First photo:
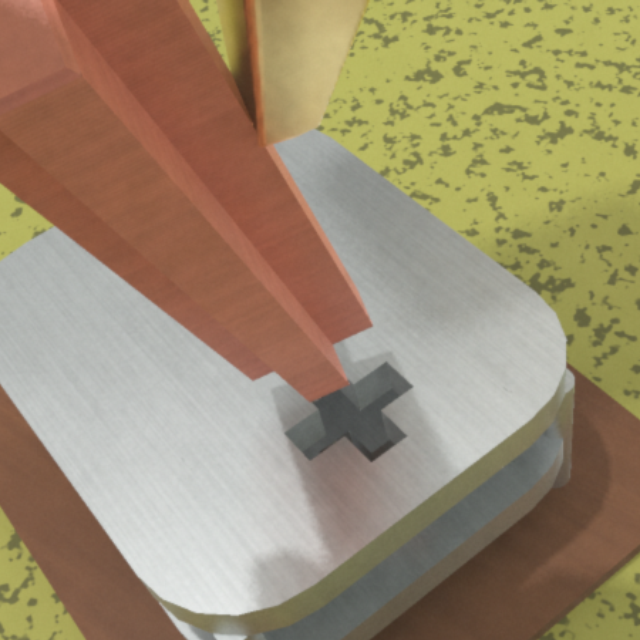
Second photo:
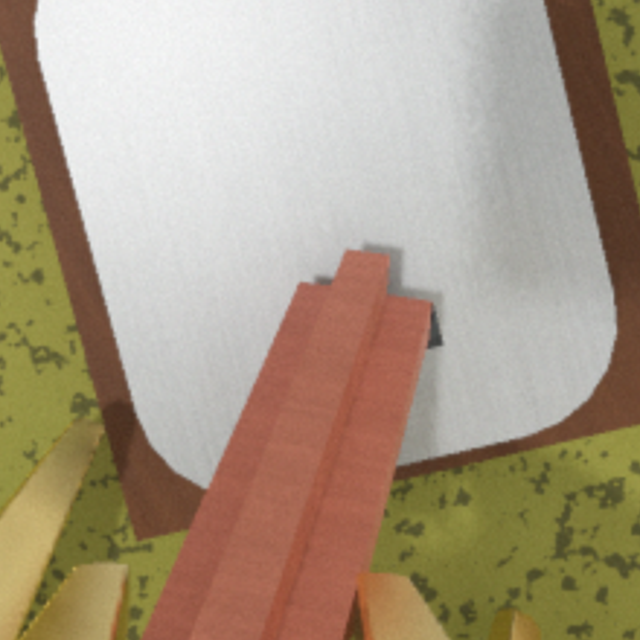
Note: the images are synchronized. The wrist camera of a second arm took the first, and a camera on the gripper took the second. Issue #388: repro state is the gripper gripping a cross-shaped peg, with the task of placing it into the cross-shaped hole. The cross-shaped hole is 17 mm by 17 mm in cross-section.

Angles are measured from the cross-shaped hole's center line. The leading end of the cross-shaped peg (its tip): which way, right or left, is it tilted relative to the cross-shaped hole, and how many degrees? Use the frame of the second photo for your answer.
Right, 12°
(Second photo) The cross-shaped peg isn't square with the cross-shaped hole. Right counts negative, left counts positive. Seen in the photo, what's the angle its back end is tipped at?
12°
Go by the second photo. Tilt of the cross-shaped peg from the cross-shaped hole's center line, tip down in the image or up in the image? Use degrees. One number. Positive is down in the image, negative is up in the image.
-21
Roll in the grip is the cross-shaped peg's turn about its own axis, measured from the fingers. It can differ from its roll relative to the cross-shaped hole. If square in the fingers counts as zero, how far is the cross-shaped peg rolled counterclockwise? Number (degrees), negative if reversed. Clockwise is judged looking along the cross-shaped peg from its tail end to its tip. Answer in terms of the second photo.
1
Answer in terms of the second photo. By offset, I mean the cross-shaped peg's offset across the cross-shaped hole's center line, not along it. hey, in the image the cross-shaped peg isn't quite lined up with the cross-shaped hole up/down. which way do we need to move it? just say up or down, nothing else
down
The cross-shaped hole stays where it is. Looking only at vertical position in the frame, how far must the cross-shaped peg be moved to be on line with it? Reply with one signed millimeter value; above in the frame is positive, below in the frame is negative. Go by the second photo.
-6 mm
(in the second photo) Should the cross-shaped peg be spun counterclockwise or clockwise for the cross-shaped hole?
Counterclockwise
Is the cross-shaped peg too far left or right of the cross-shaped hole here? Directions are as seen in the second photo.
left
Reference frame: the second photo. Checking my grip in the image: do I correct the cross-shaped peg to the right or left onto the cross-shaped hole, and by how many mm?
Right, 2 mm
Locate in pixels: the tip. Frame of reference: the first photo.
(306, 335)
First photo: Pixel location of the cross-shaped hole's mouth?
(349, 409)
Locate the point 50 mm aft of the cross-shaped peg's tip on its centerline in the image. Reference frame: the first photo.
(144, 150)
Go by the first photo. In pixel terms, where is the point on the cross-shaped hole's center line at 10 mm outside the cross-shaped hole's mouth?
(336, 361)
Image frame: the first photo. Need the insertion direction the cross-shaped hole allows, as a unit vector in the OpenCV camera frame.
[0.11, 0.57, 0.81]
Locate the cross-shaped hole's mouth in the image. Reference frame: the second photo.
(375, 339)
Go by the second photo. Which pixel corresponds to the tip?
(364, 307)
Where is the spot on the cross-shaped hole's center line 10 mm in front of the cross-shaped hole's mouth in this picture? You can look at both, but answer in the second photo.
(378, 356)
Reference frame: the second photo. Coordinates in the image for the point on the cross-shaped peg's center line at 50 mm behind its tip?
(266, 590)
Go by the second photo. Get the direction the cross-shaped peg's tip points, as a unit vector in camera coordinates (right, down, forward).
[0.26, -0.45, 0.85]
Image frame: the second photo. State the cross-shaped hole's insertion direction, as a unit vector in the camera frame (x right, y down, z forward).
[0.06, -0.11, 0.99]
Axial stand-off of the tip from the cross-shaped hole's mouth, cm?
1.0 cm
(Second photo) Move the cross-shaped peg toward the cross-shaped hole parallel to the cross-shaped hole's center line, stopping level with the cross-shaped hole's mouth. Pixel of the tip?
(362, 294)
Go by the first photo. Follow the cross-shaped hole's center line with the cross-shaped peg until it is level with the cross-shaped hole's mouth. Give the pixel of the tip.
(320, 383)
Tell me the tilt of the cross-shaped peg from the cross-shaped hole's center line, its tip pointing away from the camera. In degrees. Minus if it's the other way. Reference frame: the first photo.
23
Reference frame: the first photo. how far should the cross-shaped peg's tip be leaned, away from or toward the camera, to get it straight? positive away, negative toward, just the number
-23°
